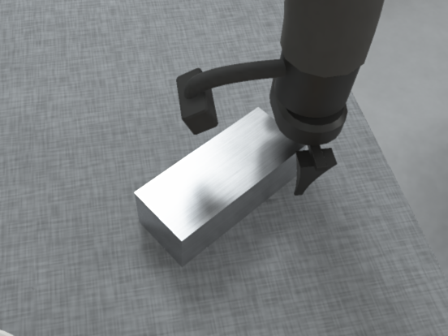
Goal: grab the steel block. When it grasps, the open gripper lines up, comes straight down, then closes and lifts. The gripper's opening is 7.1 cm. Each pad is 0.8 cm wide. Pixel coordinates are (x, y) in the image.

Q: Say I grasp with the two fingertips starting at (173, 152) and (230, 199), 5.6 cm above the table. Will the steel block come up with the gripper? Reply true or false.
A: false
